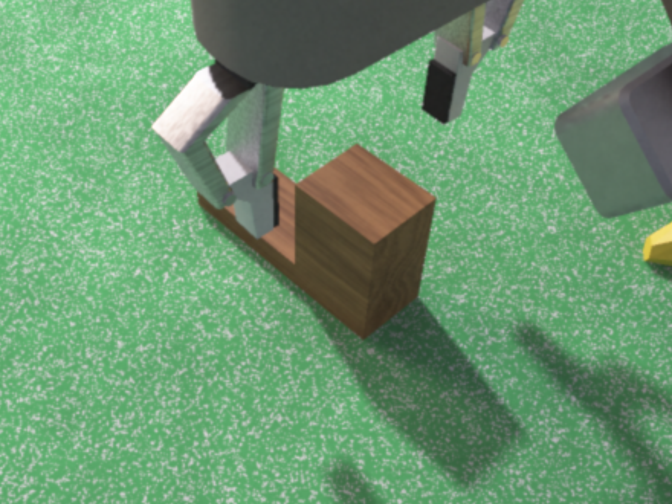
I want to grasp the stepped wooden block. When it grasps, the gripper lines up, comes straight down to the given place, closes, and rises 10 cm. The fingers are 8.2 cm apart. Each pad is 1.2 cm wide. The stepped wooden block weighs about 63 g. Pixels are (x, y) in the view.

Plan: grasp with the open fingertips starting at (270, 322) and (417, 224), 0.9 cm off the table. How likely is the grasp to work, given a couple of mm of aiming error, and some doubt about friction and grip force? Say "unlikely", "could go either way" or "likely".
likely
